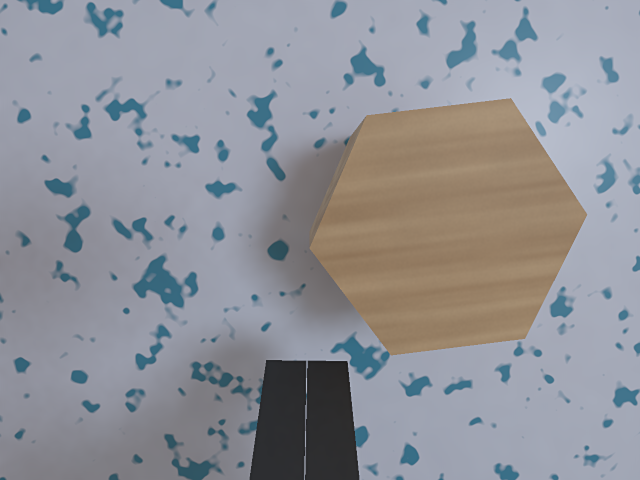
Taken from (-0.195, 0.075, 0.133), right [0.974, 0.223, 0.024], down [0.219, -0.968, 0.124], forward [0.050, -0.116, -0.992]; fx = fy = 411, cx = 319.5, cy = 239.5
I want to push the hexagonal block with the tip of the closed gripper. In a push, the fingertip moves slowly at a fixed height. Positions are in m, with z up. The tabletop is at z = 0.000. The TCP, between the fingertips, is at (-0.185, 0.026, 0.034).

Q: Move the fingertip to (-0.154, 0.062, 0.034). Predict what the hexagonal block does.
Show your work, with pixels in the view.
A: The push goes from (306, 386) to (462, 276).
In the view, it goes mostly right.
The center of mass is at (425, 224). Projected to the push's height, it's at (443, 229).
The push's line passes below the center of mass.
Pushing right, below the center of mass, turns it counterclockwise.
Answer: It slides, and turns counterclockwise by about 35° (seen from above).

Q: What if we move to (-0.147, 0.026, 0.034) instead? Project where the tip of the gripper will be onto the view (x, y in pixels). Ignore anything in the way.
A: (450, 416)

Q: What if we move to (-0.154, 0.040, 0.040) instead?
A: (446, 370)

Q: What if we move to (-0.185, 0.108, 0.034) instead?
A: (384, 56)
